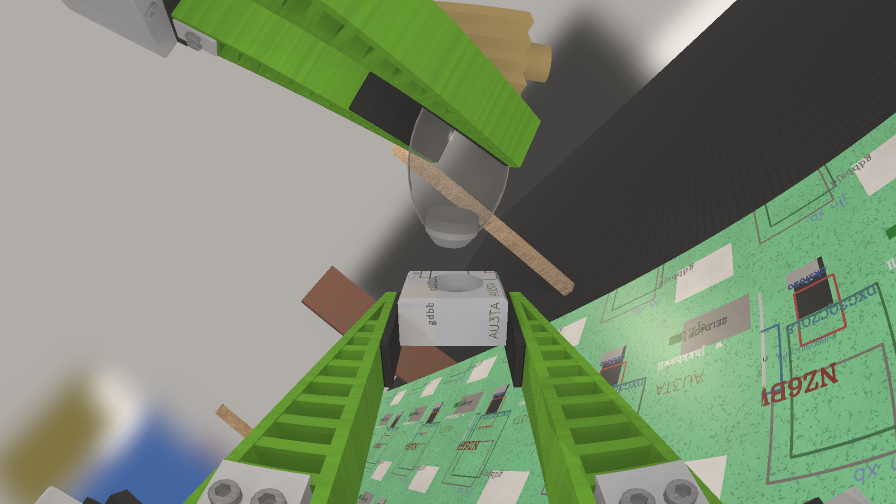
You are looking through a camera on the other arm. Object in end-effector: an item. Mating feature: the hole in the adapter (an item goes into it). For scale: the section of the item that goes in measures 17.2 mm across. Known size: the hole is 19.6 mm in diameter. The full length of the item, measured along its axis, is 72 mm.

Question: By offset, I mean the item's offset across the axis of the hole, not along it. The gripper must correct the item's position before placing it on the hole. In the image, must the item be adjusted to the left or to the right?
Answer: To the right
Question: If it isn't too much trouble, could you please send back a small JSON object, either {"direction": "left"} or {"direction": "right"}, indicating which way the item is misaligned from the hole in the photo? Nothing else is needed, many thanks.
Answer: {"direction": "left"}
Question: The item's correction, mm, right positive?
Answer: 1.8 mm
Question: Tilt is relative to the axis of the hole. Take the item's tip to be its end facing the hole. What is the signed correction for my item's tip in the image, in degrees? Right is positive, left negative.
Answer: 6°
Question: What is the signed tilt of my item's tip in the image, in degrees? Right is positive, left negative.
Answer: -6°
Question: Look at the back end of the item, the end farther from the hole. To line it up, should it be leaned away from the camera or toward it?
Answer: Away
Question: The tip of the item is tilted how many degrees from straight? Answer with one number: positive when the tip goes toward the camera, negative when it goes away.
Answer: -10°
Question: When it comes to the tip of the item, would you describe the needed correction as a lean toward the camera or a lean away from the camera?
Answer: Toward
